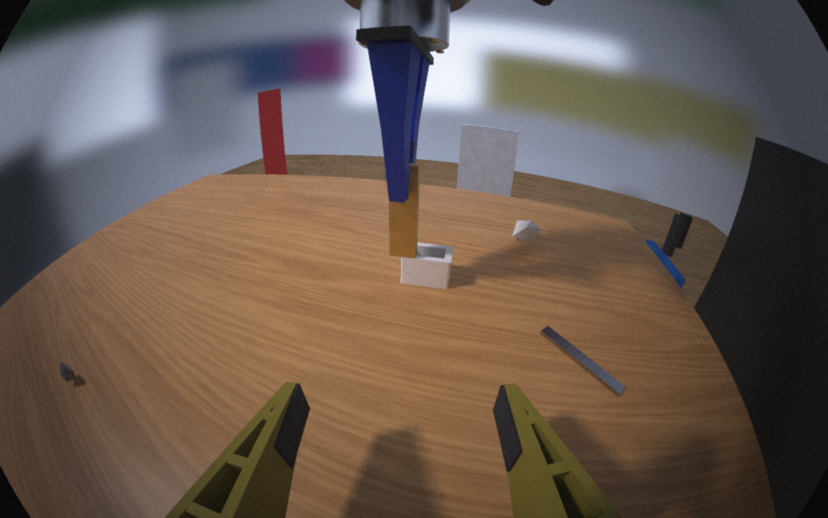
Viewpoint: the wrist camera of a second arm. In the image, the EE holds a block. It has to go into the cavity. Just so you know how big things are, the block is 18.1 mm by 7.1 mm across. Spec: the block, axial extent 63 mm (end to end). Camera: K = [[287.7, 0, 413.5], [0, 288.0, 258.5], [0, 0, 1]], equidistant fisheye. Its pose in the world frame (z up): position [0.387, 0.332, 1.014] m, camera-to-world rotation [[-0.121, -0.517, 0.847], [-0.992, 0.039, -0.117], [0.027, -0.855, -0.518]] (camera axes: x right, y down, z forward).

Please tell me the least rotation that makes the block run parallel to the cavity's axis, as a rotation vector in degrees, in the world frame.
[0, 0, 0]
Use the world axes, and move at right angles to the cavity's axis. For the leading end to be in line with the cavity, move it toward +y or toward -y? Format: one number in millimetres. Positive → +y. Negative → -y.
-18
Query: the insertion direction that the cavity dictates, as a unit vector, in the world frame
[0.00, 0.00, -1.00]
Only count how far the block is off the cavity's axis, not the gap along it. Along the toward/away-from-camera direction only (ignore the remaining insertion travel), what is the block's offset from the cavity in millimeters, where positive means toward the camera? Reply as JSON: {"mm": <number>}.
{"mm": 6}
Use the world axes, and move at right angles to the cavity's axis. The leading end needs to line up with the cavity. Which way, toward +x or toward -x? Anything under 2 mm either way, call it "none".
+x
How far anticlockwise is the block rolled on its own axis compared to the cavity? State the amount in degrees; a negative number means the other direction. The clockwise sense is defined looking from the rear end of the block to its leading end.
1
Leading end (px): (403, 254)
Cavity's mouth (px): (427, 251)
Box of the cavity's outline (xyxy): [408, 245, 446, 258]
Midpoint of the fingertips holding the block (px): (401, 196)
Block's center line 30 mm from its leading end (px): (403, 214)
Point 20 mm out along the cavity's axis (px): (429, 226)
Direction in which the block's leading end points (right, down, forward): [-0.03, 0.85, 0.52]
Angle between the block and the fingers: 0°
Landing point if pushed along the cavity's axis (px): (403, 254)
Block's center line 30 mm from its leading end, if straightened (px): (403, 214)
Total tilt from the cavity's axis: 0°
